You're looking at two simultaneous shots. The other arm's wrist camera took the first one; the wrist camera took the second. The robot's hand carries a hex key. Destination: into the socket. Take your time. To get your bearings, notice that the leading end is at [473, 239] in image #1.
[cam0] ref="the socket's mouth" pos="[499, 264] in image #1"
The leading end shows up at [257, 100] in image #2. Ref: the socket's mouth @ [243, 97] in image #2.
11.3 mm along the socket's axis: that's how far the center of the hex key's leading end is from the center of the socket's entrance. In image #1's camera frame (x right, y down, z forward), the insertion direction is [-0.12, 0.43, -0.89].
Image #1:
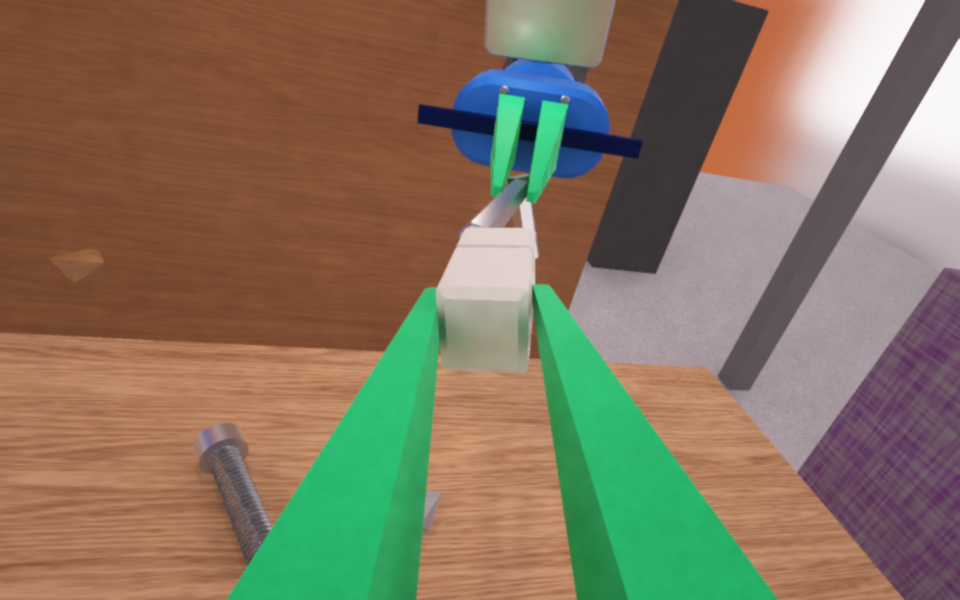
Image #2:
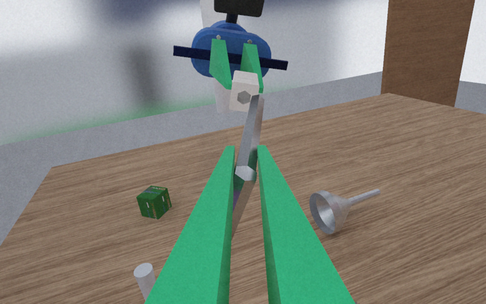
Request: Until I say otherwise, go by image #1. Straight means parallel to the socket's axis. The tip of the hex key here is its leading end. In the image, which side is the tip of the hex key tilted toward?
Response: Left
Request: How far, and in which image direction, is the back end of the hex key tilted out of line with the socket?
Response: 6° to the right
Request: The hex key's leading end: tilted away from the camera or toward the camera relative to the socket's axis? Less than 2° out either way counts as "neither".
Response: Toward
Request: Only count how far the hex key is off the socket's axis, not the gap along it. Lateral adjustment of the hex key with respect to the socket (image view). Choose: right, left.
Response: Right
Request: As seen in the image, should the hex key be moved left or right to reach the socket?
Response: Right
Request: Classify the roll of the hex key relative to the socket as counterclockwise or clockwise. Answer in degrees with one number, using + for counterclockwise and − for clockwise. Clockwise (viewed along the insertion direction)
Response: -8
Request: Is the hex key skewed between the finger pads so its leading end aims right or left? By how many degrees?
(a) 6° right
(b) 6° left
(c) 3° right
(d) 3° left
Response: b
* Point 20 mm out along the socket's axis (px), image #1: [506, 238]
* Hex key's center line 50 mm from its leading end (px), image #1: [505, 204]
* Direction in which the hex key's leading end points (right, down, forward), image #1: [-0.21, 0.35, -0.91]
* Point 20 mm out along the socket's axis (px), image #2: [243, 107]
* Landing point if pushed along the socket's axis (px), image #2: [256, 95]
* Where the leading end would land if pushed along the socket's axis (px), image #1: [467, 253]
